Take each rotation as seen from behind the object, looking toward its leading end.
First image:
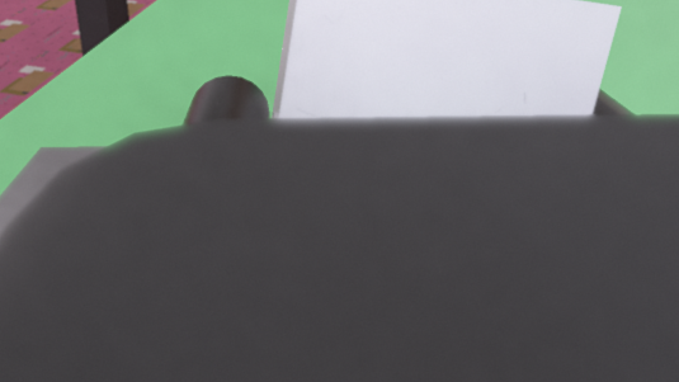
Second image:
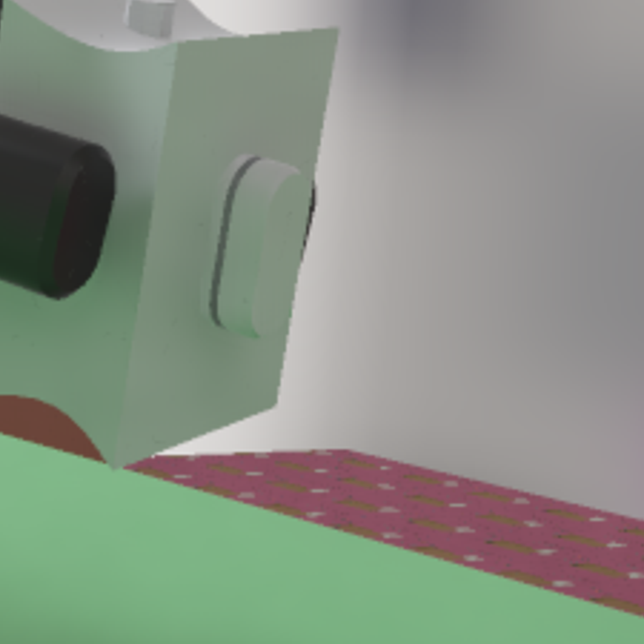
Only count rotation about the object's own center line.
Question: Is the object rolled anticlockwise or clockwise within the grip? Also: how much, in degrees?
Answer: clockwise, 9 degrees
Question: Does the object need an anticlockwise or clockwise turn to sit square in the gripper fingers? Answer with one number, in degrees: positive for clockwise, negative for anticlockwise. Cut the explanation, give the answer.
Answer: -9
